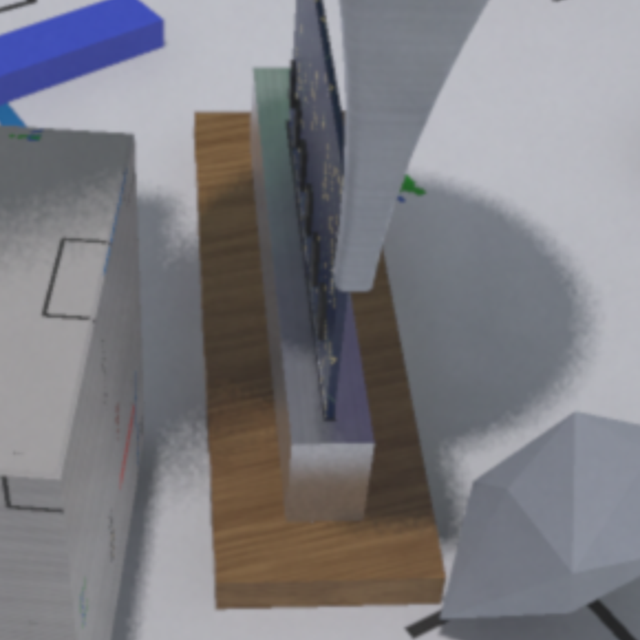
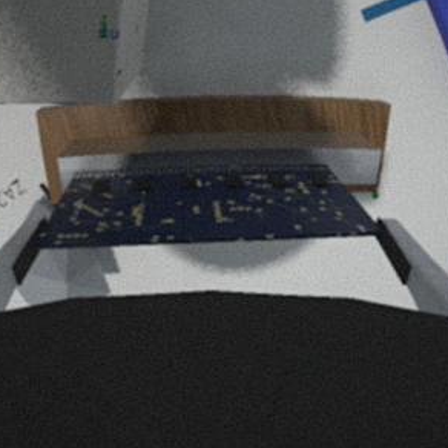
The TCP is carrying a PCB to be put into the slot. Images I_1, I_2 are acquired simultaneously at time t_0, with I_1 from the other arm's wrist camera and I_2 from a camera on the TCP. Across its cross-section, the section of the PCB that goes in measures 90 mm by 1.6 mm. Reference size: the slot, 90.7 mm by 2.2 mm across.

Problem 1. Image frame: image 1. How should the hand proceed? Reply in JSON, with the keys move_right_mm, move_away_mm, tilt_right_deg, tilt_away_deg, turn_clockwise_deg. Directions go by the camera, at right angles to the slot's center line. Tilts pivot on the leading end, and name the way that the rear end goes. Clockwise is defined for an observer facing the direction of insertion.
{"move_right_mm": -0.2, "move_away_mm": 0.0, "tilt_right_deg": 0, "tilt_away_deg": 0, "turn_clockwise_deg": 0}
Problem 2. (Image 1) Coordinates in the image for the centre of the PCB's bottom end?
x=308, y=252
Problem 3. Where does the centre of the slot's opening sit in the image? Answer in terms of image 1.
x=307, y=252
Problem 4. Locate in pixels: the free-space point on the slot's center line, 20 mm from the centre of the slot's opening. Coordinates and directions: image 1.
x=314, y=170
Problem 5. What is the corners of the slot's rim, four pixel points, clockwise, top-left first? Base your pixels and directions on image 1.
x=285, y=124, x=295, y=124, x=335, y=414, x=322, y=414
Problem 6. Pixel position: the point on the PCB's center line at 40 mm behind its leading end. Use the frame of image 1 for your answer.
x=322, y=78
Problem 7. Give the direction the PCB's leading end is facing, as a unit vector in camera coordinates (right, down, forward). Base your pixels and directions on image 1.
[-0.02, 0.70, 0.71]
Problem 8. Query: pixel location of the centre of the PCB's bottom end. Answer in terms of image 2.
x=202, y=169
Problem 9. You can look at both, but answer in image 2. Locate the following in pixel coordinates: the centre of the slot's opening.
x=202, y=168
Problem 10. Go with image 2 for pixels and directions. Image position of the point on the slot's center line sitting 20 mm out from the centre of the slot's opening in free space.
x=206, y=192
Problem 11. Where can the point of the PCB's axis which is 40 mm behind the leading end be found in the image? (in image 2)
x=211, y=225
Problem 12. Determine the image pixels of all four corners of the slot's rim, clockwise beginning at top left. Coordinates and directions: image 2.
x=78, y=172, x=323, y=163, x=323, y=169, x=79, y=178
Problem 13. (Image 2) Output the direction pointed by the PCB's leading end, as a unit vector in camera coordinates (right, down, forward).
[-0.08, -0.52, 0.85]
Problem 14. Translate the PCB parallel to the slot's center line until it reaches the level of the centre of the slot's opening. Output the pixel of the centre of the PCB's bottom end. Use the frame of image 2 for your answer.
x=202, y=169
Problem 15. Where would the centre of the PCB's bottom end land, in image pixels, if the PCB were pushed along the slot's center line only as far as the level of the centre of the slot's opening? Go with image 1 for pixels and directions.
x=308, y=252
